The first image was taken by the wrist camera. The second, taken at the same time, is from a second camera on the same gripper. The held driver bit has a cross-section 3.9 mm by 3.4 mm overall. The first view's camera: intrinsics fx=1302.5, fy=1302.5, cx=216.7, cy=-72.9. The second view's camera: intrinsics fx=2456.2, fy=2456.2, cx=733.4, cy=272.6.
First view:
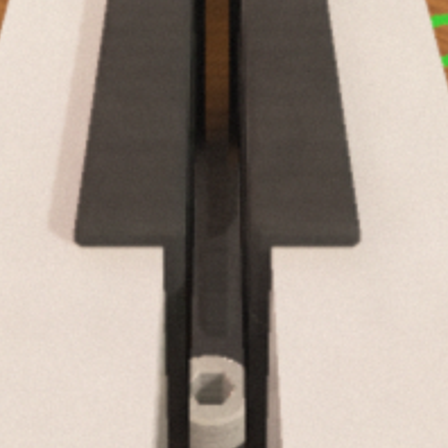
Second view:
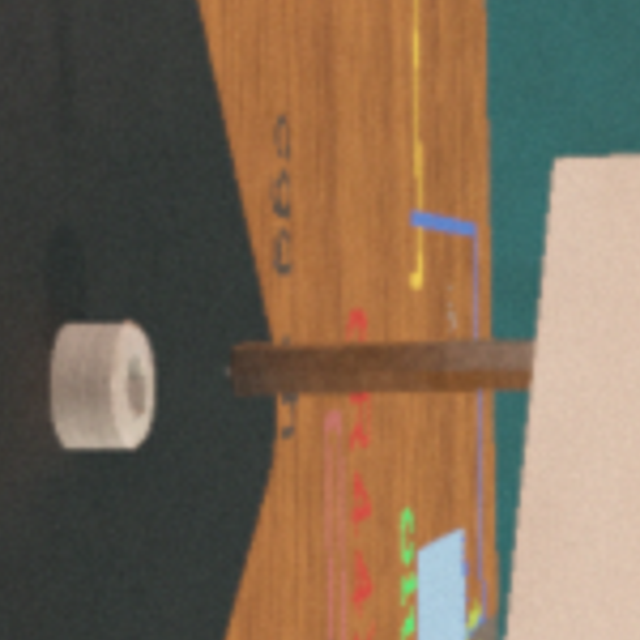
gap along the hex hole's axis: 6.5 mm
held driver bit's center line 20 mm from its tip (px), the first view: [217, 177]
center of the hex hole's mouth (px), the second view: [137, 385]
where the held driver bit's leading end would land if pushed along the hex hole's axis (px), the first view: [217, 370]
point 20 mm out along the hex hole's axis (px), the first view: [210, 245]
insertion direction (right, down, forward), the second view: [-1.00, 0.02, 0.06]
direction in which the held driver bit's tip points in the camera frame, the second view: [-1.00, 0.02, 0.06]
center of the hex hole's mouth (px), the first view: [211, 387]

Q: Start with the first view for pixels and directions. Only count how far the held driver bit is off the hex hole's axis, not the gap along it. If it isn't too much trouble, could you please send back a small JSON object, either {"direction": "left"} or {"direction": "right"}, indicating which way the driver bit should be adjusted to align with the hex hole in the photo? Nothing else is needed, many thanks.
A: {"direction": "left"}

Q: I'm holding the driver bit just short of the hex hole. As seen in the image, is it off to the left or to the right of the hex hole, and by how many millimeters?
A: To the right, 0.6 mm
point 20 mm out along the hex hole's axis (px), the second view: [415, 379]
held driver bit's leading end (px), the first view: [217, 326]
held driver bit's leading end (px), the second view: [234, 370]
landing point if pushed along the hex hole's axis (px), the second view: [145, 372]

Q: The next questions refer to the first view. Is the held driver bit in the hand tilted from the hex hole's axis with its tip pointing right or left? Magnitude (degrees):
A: 0°
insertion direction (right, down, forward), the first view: [0.00, 0.86, 0.51]
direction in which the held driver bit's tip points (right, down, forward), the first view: [0.00, 0.86, 0.51]

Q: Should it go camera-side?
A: Yes.

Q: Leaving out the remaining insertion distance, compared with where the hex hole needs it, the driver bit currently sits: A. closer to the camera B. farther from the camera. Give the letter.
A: B

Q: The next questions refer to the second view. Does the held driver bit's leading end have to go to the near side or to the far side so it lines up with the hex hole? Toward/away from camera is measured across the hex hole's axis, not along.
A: near side

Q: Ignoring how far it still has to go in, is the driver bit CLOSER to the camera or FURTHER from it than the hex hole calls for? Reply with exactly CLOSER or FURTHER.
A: FURTHER
